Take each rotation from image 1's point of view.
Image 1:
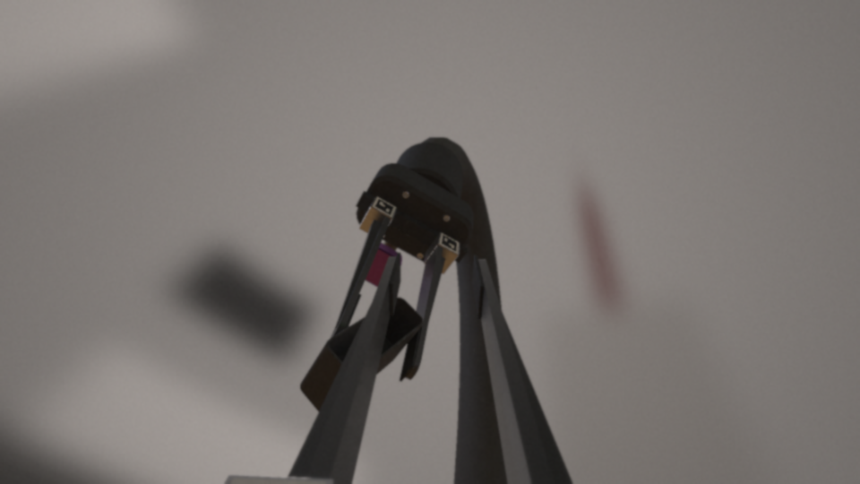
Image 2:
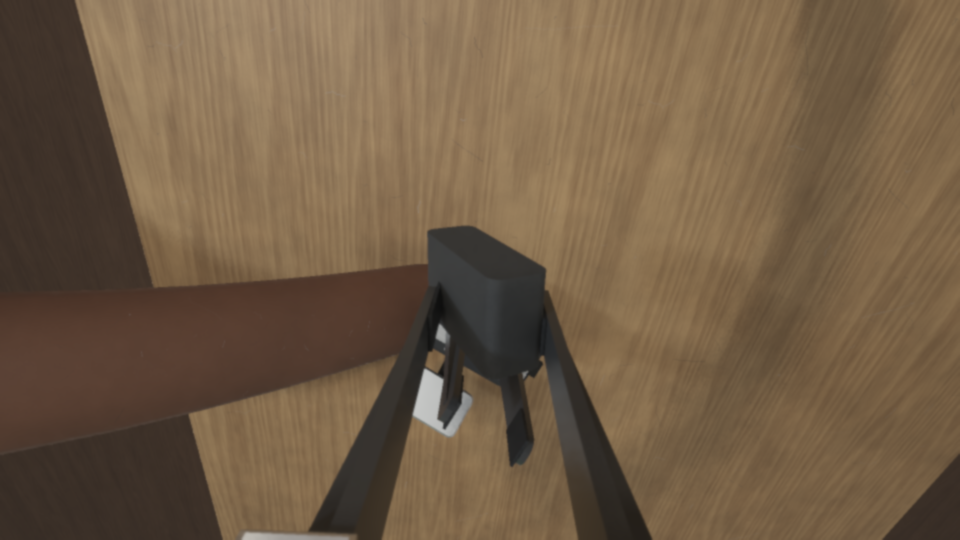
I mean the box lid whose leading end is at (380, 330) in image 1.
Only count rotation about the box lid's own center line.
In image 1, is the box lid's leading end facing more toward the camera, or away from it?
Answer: Toward

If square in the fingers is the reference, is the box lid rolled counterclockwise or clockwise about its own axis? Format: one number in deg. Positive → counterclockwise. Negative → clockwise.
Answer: -28
